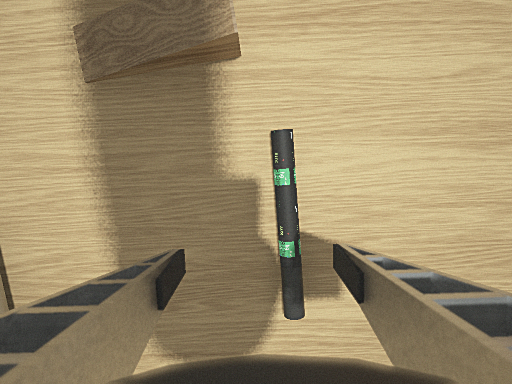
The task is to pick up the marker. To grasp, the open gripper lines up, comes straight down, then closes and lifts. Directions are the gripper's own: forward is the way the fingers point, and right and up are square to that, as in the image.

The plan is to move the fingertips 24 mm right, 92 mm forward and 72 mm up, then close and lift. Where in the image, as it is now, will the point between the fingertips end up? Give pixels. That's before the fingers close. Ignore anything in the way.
(287, 117)

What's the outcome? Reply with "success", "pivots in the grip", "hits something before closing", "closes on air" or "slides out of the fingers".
closes on air

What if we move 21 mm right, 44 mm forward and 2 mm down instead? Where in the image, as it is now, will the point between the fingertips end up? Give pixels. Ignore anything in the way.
(293, 235)

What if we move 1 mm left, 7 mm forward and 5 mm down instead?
(256, 263)

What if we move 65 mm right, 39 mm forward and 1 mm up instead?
(372, 229)

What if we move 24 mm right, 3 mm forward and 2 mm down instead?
(312, 259)

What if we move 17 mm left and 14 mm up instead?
(219, 229)

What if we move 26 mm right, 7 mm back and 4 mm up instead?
(321, 251)

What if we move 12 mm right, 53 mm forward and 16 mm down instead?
(277, 255)

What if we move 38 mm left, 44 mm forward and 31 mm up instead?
(190, 183)
